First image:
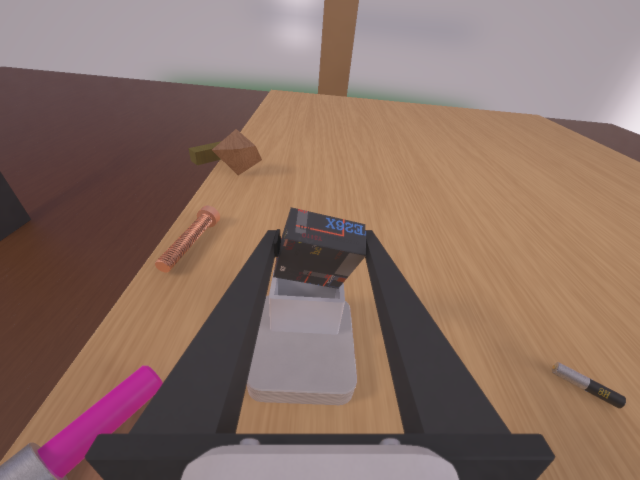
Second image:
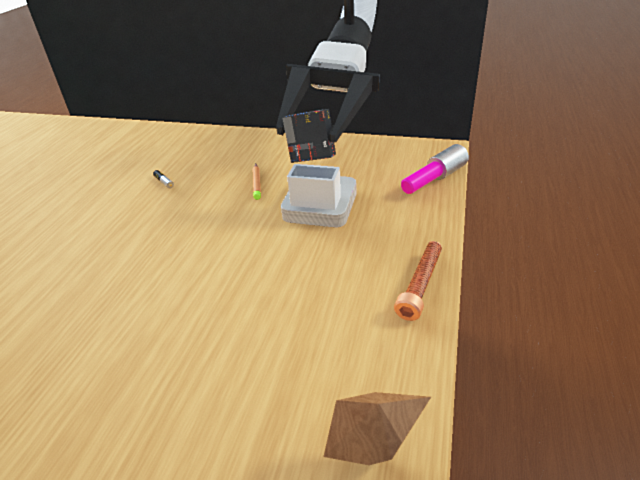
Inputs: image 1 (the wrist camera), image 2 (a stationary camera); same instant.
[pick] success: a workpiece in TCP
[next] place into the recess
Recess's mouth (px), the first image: x=307, y=284
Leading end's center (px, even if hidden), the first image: x=307, y=269
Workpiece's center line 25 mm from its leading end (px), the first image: x=316, y=252
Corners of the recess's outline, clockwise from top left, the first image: x=277, y=271, x=338, y=275, x=340, y=298, x=274, y=294
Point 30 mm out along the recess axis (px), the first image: x=310, y=254
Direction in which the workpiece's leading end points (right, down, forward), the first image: [-0.27, 0.52, 0.81]
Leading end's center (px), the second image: x=313, y=158
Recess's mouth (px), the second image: x=313, y=172
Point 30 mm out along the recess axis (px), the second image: x=311, y=148
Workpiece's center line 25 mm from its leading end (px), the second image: x=309, y=136
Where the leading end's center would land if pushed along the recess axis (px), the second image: x=314, y=171
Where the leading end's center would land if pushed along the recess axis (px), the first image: x=306, y=285
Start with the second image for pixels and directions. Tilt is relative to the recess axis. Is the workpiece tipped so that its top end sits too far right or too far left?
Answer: left
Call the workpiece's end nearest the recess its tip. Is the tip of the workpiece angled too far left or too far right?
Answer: Too far right
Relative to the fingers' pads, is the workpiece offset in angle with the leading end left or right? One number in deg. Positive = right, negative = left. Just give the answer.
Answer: 16
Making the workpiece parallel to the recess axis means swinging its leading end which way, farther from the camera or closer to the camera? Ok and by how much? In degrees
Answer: 21° farther
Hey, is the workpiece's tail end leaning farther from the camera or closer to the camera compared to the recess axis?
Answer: Farther
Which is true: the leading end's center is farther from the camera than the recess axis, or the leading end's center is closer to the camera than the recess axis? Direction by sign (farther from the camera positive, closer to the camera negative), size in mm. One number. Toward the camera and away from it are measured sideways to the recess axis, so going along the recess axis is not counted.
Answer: 0.0
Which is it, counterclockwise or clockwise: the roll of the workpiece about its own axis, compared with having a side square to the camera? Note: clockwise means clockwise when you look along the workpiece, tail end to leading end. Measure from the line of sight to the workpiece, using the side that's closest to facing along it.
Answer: Clockwise
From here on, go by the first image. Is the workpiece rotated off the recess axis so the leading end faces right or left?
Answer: Left
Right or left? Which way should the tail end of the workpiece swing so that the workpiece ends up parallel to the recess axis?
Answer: Left
